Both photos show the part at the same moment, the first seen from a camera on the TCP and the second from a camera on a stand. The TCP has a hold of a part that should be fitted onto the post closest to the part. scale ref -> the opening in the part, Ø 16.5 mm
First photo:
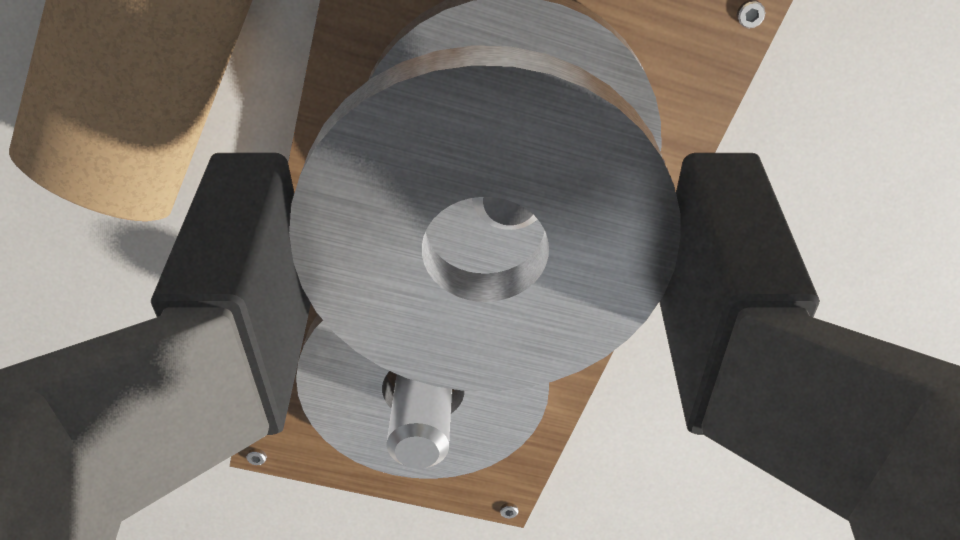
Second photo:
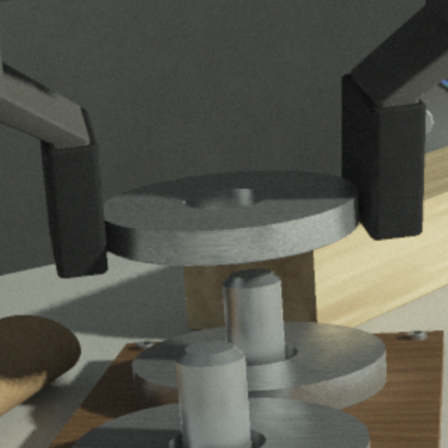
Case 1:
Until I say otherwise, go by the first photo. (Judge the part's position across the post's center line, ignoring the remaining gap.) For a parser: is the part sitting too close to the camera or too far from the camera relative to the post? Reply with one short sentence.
It is too close to the camera.

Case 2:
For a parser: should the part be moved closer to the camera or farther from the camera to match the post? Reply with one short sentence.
It should be moved farther from the camera.

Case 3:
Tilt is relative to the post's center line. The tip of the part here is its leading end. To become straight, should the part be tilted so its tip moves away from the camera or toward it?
It should be tilted so its tip moves away from the camera.

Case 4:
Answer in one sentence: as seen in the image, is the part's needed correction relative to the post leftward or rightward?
Its needed correction is rightward.

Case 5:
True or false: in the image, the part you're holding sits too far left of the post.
True

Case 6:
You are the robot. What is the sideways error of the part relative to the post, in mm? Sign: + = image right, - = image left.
-3.7 mm
